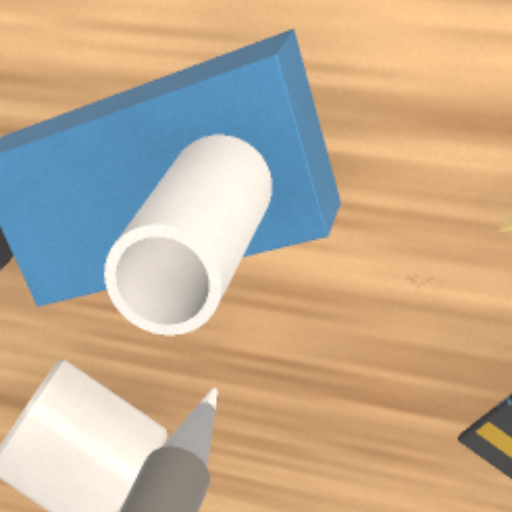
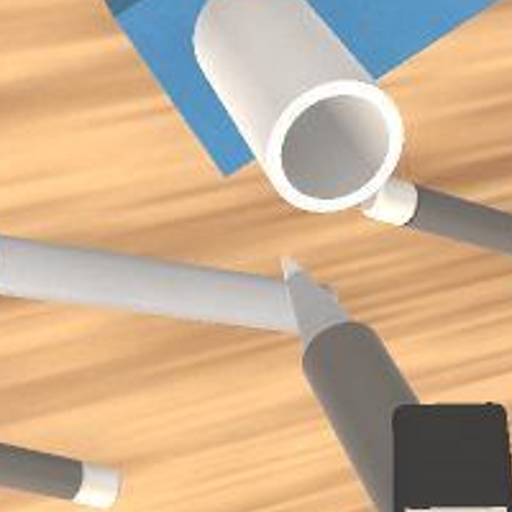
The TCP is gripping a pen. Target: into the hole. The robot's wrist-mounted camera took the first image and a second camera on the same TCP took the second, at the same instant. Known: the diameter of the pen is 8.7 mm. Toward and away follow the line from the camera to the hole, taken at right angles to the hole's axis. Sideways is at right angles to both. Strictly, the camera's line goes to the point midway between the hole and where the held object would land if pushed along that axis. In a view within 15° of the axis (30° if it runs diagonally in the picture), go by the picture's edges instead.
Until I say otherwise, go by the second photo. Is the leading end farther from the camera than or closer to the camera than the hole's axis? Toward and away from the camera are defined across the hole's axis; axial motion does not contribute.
Closer

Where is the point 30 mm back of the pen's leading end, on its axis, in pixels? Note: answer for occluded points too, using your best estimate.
(378, 419)

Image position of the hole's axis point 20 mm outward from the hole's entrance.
(391, 223)

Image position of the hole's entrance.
(336, 148)

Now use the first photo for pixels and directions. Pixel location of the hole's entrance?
(161, 282)

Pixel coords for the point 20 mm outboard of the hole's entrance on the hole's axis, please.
(123, 345)

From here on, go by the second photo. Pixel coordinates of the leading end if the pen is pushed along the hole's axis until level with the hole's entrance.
(228, 160)

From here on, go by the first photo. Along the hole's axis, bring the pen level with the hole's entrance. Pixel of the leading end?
(252, 307)

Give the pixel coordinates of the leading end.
(214, 390)

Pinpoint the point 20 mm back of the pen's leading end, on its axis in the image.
(175, 476)

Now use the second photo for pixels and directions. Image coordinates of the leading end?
(284, 257)

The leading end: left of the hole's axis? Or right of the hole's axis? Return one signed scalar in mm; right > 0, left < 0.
-13

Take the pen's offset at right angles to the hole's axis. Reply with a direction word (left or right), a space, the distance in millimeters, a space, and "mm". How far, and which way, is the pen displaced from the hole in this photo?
left 13 mm
